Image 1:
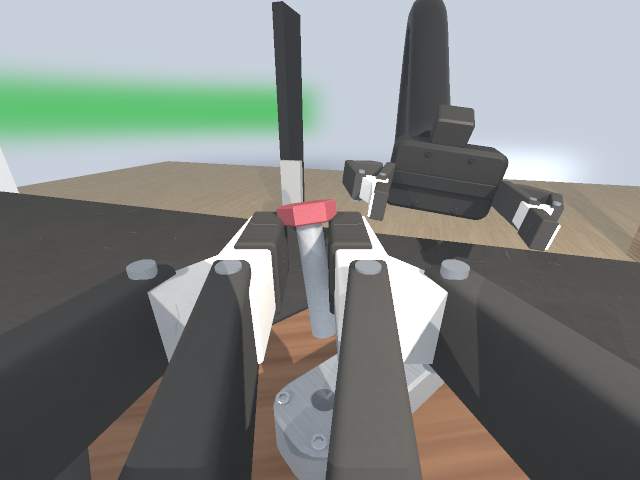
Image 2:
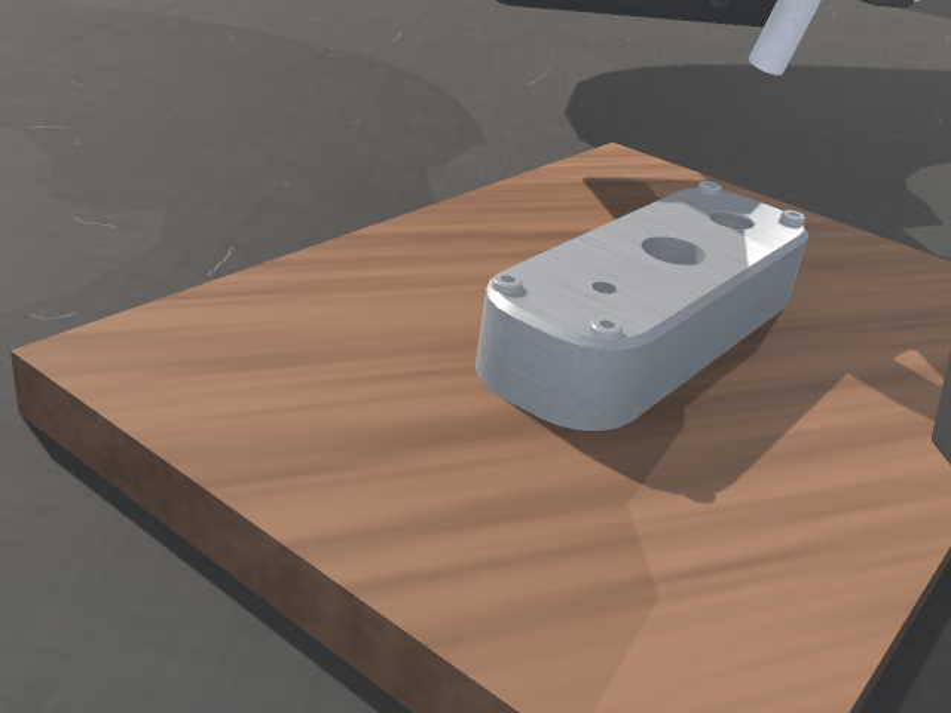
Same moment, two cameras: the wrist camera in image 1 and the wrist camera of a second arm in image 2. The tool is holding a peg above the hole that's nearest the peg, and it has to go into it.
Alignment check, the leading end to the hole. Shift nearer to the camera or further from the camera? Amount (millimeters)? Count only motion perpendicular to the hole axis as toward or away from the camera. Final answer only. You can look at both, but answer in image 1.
further, 2.7 mm

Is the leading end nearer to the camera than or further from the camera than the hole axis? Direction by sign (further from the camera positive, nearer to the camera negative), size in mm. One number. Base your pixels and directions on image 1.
-2.7

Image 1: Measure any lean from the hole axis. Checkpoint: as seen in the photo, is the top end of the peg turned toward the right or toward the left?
left

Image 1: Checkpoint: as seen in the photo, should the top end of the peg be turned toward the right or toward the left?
right

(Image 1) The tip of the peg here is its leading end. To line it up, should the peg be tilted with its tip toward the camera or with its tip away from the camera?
Tilt it 11° with its tip away from the camera.

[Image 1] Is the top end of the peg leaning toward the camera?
No

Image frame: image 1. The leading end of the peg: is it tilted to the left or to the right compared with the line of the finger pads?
right

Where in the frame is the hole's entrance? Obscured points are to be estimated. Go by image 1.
(324, 398)

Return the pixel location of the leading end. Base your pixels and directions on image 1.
(324, 332)

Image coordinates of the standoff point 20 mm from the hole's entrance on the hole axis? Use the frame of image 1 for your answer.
(324, 353)

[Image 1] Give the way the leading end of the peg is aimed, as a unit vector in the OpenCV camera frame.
[0.13, 0.97, 0.21]

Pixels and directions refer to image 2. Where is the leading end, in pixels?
(765, 65)

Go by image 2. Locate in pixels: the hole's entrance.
(731, 219)

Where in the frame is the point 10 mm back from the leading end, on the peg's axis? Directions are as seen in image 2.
(790, 16)

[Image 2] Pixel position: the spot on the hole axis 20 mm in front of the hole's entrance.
(757, 125)

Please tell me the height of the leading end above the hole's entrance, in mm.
30.8 mm

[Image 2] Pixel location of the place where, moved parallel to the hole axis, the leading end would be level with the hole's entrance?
(726, 214)

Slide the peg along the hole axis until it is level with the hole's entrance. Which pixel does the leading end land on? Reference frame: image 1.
(324, 405)
